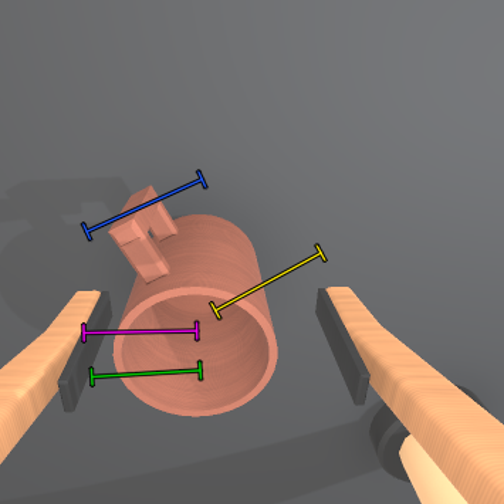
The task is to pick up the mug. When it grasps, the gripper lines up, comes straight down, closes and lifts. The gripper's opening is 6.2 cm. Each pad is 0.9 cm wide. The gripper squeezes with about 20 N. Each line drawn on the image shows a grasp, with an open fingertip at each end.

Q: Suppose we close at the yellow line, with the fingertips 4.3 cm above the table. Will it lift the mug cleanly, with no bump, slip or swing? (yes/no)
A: yes
